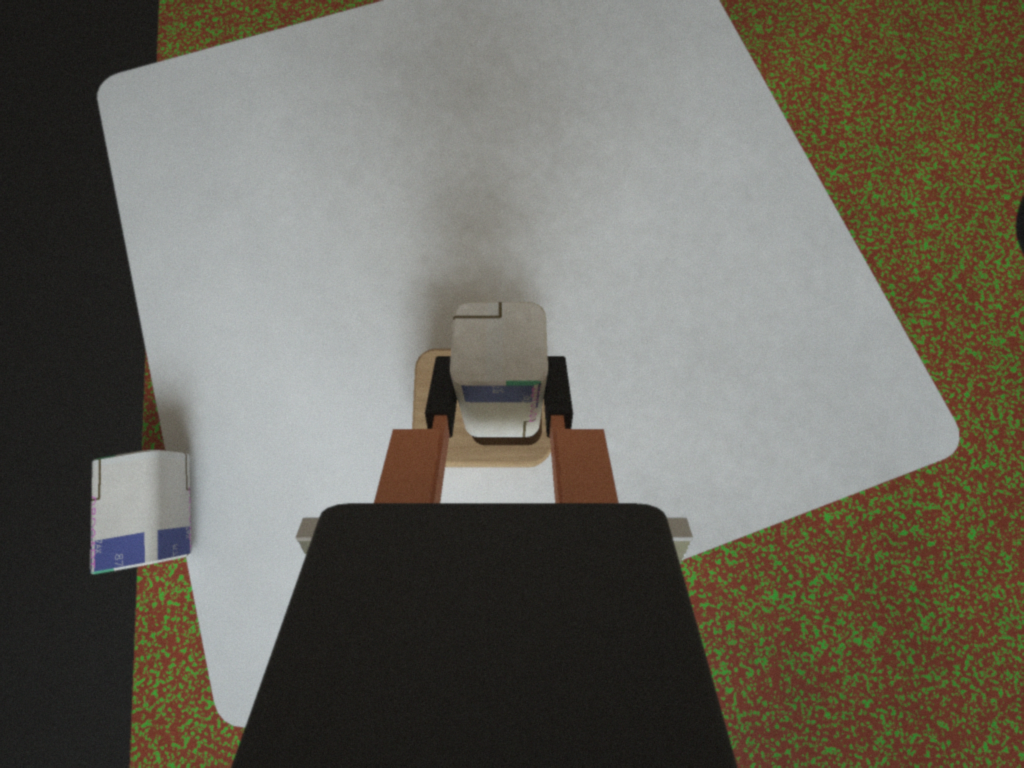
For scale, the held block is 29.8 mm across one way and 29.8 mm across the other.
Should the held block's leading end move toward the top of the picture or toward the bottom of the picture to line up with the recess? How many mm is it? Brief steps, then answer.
Leading end at (502, 402), recess at (506, 410)
Gap along the axis ≈ 27.4 mm
Pushed straight in, it lands at (503, 413)
Its miss has a component of 3.2 px toward the bottom of the picture
Scale that way ≈ 2.12 px/mm
Offset = 3.2 / 2.12 = 1.5 mm
So: up, 1.5 mm

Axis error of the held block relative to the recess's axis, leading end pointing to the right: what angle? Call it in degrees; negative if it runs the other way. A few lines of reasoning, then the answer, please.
Leading end at (502, 402)
50 mm back along its center line: (499, 342)
If it were straight, that would be at (499, 373)
The difference has a component of 0.4 px to the left
At about 3.24 px/mm, that's 0.4 / 3.24 = 0.1 mm
Its top leans asin(0.1 / 50) = 0° that way
So: 0

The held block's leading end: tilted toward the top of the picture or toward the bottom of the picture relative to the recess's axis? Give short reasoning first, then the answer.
Leading end at (502, 402)
50 mm back along its center line: (499, 342)
If it were straight, that would be at (499, 373)
The difference has a component of 32.4 px toward the top of the picture
At about 3.13 px/mm, that's 32.4 / 3.13 = 10.4 mm
Its top leans asin(10.4 / 50) = 12° that way, so its leading end points toward the bottom of the picture
So: down

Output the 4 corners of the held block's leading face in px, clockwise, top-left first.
(469, 372), (535, 372), (537, 435), (466, 435)

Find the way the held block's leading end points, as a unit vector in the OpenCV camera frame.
[0.00, 0.41, 0.91]

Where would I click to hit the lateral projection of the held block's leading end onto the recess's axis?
(505, 399)

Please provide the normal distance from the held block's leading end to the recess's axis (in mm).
2.0 mm

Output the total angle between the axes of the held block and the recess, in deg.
12 degrees
